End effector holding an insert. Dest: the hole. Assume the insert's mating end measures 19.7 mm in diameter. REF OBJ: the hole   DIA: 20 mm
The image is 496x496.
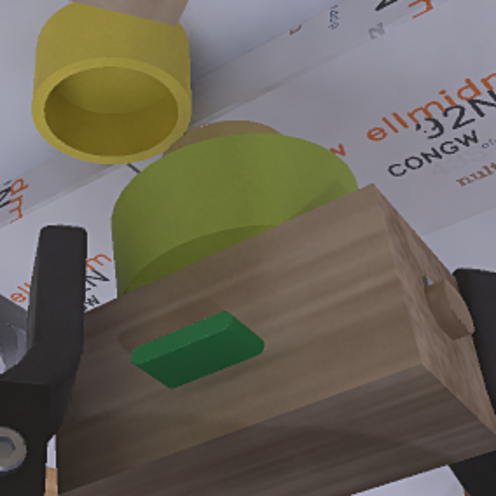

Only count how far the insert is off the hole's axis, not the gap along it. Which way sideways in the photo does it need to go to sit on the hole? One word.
left
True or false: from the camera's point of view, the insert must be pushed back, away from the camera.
True
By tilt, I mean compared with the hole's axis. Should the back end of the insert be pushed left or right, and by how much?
Left, 5°
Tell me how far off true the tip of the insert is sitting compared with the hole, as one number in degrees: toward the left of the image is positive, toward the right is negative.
5°
